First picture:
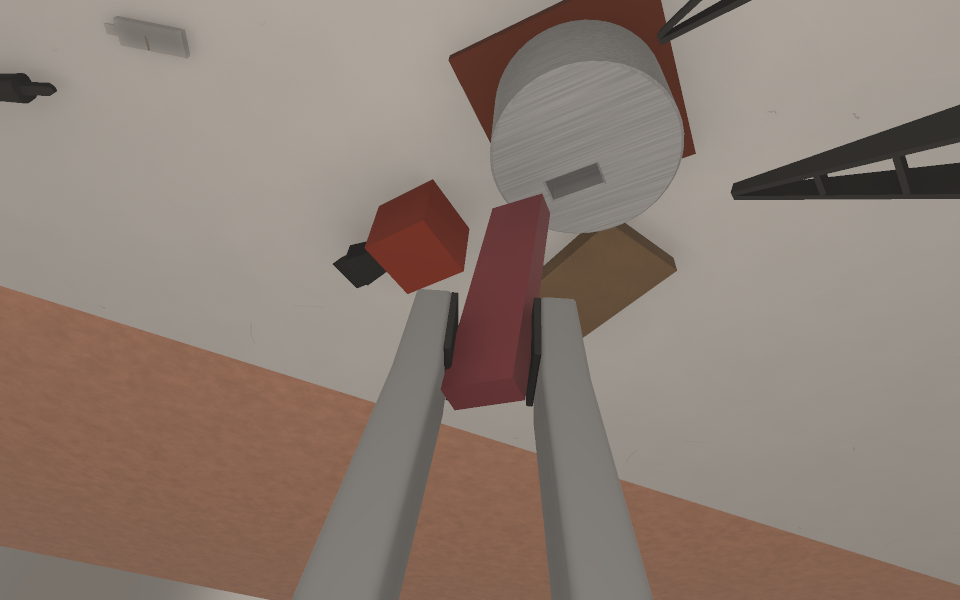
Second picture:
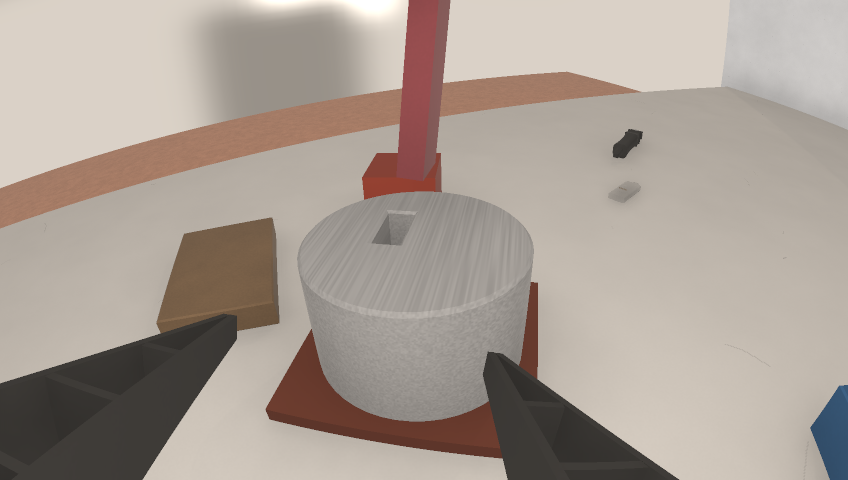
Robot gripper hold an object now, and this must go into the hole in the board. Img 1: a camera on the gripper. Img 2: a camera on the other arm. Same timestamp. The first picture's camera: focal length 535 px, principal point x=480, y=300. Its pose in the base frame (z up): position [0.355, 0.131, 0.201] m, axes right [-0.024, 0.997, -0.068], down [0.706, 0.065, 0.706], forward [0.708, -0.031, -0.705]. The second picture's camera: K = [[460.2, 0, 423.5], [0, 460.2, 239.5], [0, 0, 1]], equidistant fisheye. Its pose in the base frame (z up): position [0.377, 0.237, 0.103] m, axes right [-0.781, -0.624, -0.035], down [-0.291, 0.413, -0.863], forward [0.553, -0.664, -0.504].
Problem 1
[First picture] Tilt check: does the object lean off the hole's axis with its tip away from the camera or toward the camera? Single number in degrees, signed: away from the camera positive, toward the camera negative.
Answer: +5

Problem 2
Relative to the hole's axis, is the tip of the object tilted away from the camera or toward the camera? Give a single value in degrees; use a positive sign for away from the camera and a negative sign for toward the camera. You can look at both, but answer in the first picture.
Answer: +5

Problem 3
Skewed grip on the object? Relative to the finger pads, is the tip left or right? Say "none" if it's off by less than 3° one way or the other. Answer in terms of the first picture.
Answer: right

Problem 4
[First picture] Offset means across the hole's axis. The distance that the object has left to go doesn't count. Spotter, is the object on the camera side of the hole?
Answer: No

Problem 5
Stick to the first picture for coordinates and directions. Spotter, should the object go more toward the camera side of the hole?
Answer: Yes

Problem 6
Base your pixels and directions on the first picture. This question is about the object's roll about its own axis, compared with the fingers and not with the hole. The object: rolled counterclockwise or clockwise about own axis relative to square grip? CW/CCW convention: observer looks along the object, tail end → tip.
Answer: counterclockwise

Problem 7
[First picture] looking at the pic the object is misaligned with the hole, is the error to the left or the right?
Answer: to the left

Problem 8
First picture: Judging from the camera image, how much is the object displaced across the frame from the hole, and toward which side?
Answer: 18.4 mm toward the left

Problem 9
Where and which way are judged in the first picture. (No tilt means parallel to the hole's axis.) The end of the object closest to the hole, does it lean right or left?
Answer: It leans right.

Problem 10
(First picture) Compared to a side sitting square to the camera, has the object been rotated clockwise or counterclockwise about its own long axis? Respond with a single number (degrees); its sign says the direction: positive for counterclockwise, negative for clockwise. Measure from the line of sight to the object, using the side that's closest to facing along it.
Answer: +31
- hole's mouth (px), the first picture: x=574, y=183
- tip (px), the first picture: x=521, y=210
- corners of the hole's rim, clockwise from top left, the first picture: x=545, y=183, x=596, y=164, x=604, y=183, x=553, y=201
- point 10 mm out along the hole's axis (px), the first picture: x=576, y=199
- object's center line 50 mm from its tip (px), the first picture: x=500, y=307
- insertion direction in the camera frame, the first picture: [0.07, -0.71, 0.71]
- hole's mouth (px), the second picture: x=393, y=226
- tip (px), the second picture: x=416, y=169
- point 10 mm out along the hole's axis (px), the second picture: x=391, y=194
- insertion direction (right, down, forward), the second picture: [0.04, 0.86, 0.50]
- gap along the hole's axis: 9.9 mm
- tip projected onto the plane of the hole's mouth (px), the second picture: x=418, y=199
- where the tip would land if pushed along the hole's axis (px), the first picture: x=521, y=194

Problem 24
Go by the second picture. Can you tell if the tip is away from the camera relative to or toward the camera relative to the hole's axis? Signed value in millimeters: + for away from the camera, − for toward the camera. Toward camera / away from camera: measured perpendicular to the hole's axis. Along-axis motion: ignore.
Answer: +17.0

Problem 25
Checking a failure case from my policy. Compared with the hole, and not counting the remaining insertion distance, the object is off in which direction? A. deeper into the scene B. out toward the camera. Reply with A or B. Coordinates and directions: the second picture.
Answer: A

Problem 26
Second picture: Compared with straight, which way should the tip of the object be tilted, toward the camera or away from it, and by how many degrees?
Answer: Away from the camera, 2°

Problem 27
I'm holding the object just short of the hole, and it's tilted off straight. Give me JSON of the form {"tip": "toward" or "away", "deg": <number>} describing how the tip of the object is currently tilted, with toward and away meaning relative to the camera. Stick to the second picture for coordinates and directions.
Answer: {"tip": "toward", "deg": 2}
